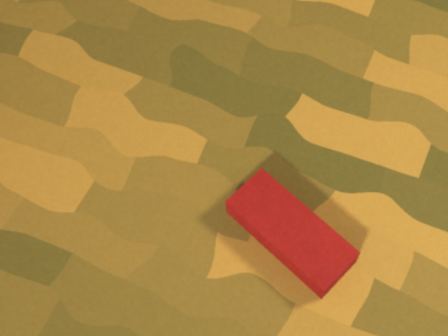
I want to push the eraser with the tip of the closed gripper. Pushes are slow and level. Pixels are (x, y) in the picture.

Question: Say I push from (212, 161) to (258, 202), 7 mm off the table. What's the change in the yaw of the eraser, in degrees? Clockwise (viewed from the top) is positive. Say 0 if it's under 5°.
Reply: 0
